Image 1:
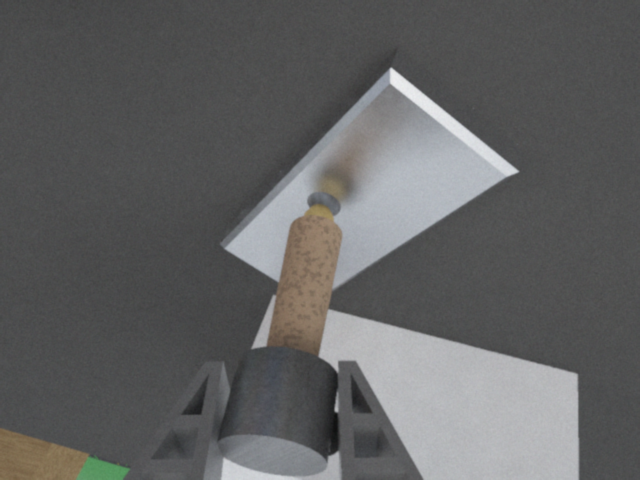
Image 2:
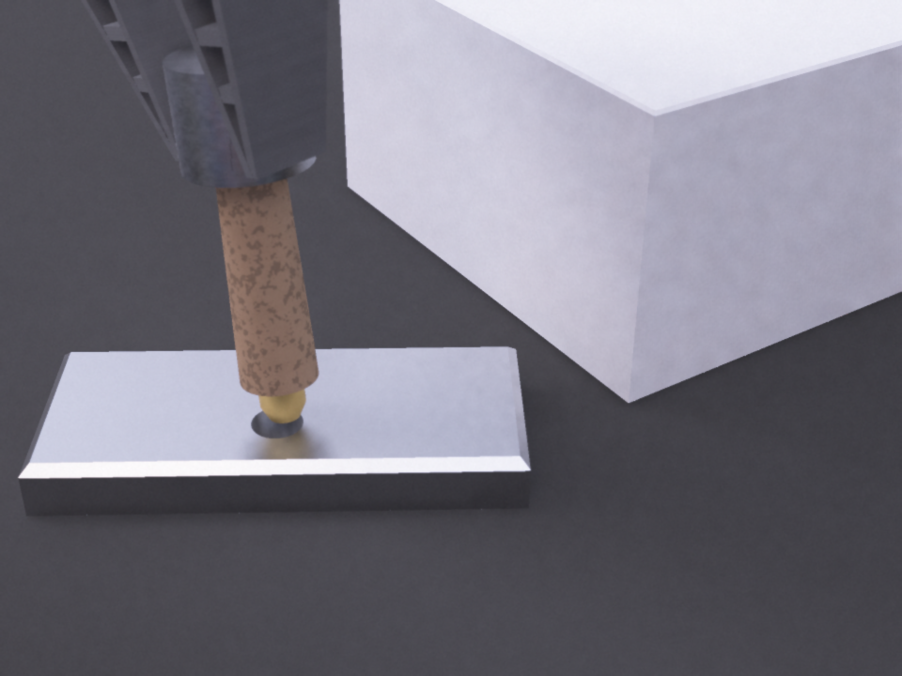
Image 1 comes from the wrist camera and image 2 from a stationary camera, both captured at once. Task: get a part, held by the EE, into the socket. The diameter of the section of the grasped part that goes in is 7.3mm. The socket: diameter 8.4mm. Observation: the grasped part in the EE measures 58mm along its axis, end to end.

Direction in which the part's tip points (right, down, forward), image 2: [0.07, 0.89, 0.45]
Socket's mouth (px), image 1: (323, 204)
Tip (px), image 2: (285, 415)

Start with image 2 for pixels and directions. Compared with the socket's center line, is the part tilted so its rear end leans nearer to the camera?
No

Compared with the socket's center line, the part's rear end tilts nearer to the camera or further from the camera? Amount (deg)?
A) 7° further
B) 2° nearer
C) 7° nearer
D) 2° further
A
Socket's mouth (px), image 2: (277, 422)
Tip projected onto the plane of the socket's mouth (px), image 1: (321, 207)
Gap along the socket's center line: 1.3 mm
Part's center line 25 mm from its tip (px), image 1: (303, 297)
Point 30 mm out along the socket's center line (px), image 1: (284, 306)

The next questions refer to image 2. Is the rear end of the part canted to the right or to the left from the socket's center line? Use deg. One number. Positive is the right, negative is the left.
-3

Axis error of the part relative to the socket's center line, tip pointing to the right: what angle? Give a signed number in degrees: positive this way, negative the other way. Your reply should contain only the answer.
3
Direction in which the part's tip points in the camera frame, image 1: [0.14, -0.76, 0.63]
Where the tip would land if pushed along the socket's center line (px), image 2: (285, 421)
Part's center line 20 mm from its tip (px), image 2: (268, 302)
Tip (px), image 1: (320, 211)

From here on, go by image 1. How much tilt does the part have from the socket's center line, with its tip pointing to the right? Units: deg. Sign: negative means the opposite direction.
-7

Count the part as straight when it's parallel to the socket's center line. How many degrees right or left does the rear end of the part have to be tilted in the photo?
7° left.
